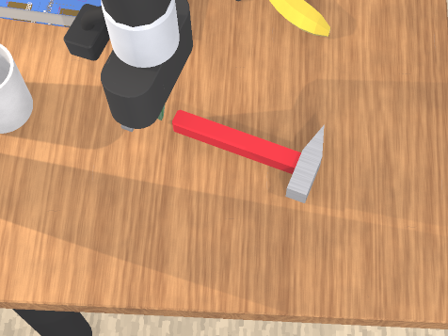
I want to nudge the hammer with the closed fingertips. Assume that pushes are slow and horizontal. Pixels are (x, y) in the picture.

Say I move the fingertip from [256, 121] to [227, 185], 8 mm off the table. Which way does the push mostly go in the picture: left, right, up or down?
down

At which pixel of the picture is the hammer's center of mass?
[299, 165]

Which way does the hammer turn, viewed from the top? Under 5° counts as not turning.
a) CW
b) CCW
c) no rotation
b
